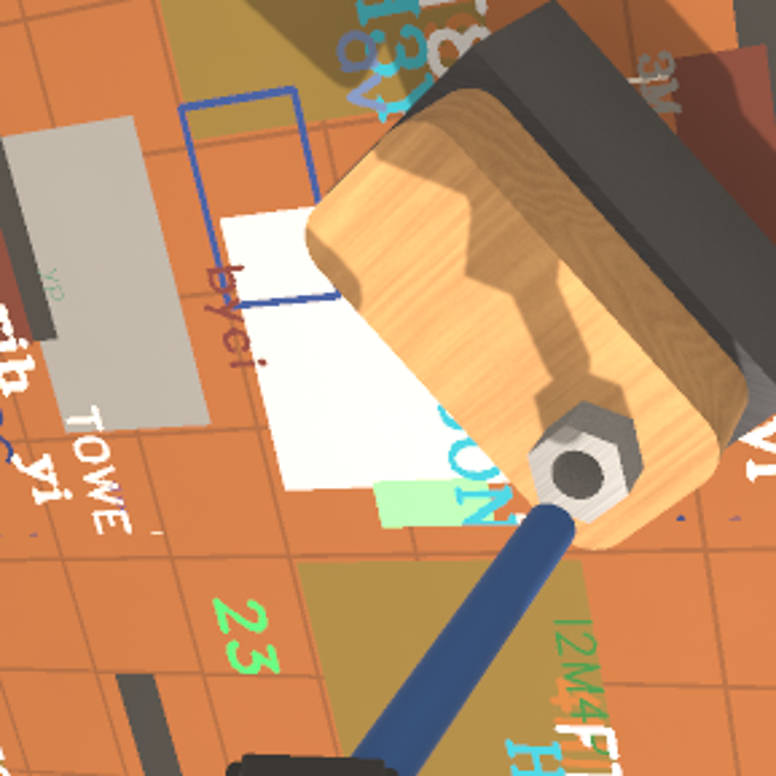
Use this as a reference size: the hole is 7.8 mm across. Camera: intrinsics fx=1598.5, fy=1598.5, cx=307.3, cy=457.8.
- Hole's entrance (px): [577, 475]
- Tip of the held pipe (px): [550, 526]
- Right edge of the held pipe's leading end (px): [575, 531]
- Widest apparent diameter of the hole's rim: 54 px
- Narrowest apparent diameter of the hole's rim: 47 px
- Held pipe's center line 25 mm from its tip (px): [486, 619]
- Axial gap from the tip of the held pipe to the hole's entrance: 16.0 mm
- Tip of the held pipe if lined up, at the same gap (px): [545, 522]
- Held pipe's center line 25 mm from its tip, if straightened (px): [494, 613]
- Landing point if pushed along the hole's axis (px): [581, 478]
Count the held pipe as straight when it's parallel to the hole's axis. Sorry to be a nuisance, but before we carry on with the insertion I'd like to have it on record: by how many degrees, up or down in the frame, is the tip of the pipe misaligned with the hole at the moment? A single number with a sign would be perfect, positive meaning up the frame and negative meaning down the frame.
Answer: +2°
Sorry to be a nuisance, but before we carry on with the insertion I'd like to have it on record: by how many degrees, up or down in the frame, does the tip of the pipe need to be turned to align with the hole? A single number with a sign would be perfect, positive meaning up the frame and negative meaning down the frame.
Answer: -2°
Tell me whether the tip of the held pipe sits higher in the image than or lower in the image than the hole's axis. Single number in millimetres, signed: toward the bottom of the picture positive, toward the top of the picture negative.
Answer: 0.5
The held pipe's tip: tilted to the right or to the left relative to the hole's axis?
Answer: Right
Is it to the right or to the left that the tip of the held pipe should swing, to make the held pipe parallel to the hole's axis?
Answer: Left
